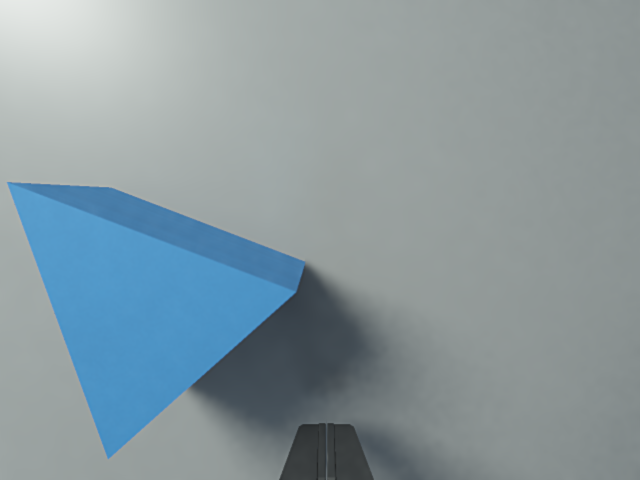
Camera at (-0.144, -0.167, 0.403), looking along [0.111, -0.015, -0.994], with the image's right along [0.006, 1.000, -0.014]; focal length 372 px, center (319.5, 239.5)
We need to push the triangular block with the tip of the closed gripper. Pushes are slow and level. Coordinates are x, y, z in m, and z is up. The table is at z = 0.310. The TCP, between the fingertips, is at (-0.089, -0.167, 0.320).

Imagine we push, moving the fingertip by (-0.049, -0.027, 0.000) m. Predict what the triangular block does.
It slides, and turns counterclockwise by about 40° (seen from above).

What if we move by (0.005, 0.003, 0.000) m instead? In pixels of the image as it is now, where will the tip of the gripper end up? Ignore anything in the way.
(340, 450)
